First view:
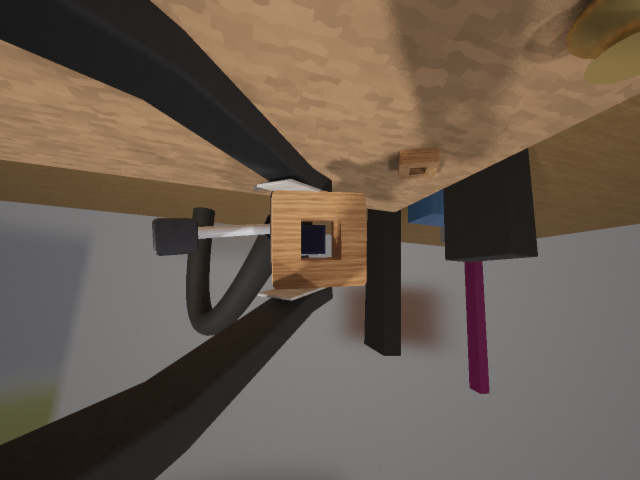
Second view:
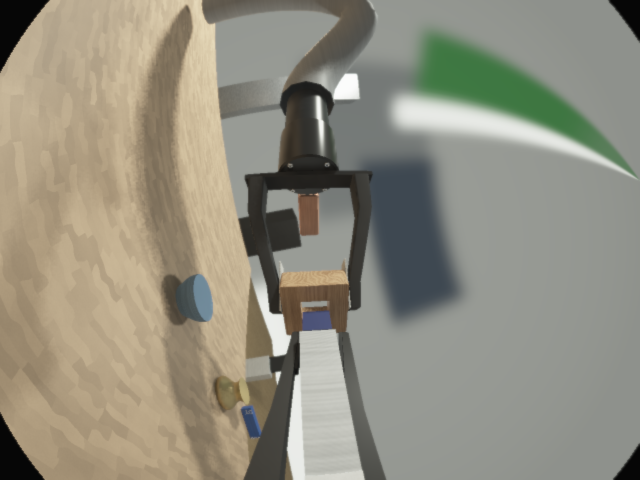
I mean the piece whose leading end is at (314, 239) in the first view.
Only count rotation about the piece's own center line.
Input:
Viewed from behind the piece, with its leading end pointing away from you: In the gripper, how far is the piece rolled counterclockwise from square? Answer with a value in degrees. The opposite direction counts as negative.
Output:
0
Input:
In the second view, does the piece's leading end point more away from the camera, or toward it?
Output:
Toward
